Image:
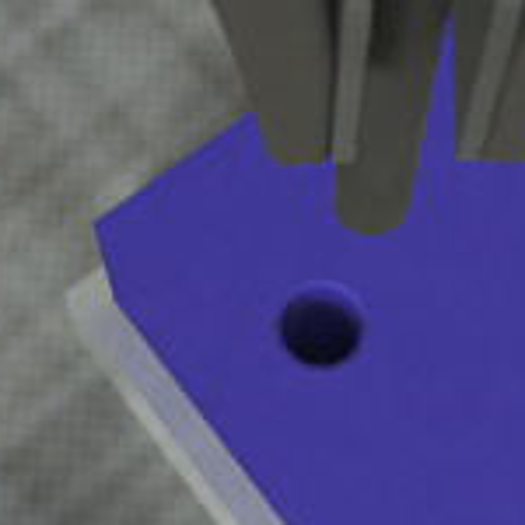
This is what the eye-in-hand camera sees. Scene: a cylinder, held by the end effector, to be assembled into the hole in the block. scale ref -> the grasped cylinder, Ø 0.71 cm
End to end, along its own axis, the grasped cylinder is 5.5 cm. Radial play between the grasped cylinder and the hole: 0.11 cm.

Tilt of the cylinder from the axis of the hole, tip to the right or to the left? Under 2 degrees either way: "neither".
neither
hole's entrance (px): [321, 324]
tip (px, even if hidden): [369, 202]
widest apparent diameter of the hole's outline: 82 px
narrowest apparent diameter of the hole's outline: 79 px
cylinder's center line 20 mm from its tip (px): [381, 122]
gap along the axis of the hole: 0.0440 m
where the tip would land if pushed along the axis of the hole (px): [351, 329]
